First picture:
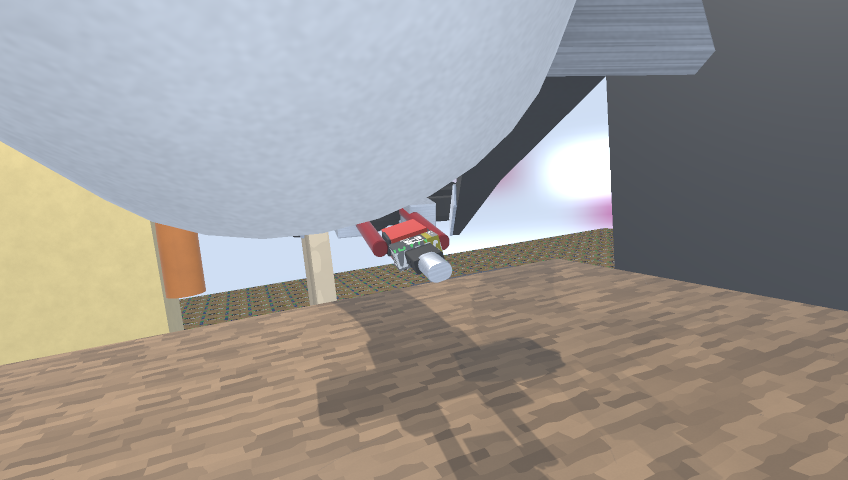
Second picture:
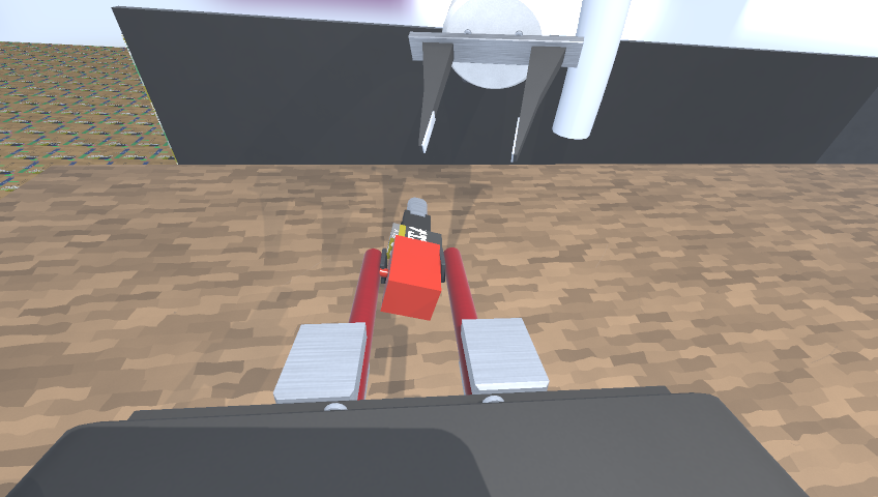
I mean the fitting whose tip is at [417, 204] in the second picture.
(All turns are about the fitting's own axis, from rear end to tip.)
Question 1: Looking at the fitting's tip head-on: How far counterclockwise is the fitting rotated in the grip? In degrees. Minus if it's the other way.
14
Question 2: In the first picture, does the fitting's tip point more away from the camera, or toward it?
Toward
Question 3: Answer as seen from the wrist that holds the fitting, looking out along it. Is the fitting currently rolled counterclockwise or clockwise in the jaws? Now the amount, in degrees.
Clockwise, 14°
